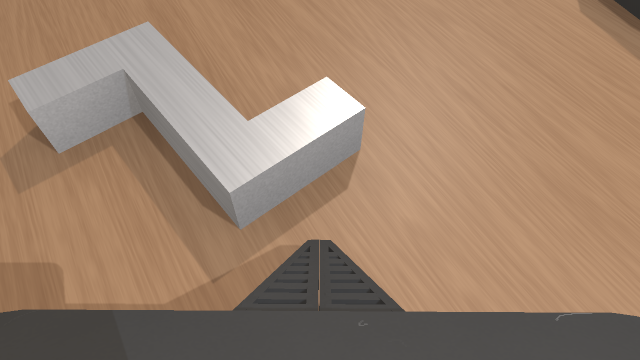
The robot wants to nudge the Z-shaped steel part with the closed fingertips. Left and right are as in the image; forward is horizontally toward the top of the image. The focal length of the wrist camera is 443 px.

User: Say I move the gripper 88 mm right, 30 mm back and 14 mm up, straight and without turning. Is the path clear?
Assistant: Yes
